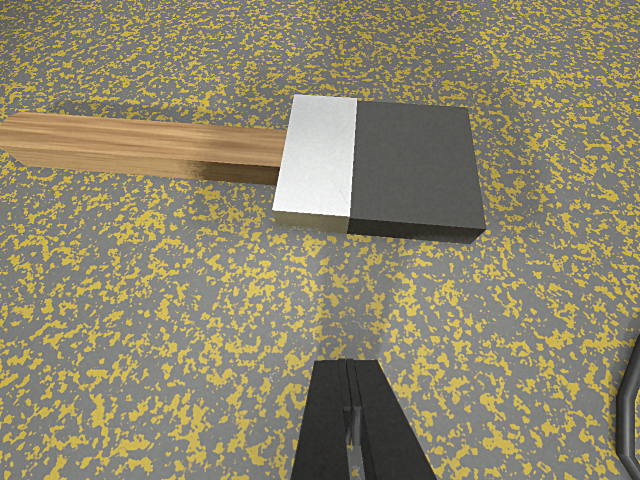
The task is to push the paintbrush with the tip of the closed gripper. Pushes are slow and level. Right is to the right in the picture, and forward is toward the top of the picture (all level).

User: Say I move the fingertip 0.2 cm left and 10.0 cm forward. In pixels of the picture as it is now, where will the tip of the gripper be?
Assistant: (332, 117)

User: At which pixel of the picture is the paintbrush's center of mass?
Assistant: (289, 158)

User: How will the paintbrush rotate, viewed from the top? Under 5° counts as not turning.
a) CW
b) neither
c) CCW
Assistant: c
